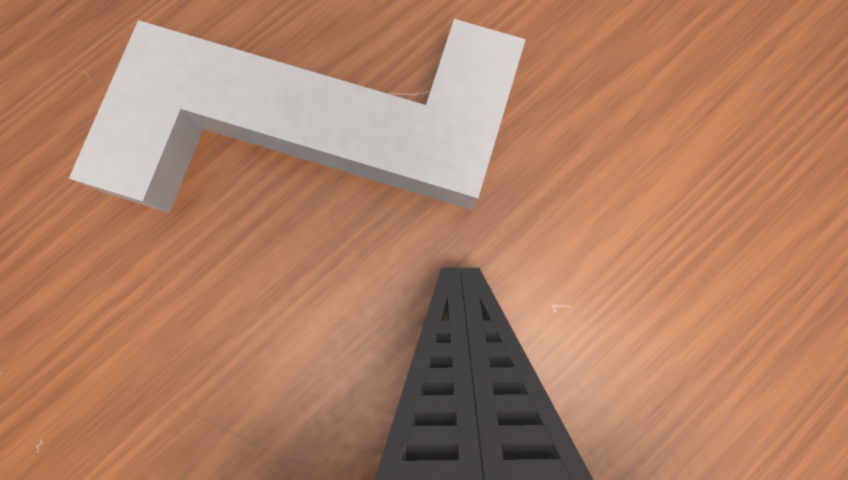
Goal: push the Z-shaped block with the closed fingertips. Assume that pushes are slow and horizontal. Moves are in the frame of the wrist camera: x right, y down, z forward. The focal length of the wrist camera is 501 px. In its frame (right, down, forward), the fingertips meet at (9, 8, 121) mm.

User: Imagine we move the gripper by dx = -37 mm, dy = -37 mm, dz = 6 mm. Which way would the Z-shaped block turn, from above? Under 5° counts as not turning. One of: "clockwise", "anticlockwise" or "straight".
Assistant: anticlockwise

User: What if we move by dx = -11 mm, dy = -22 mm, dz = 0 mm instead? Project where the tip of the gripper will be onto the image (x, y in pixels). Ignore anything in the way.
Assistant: (415, 183)
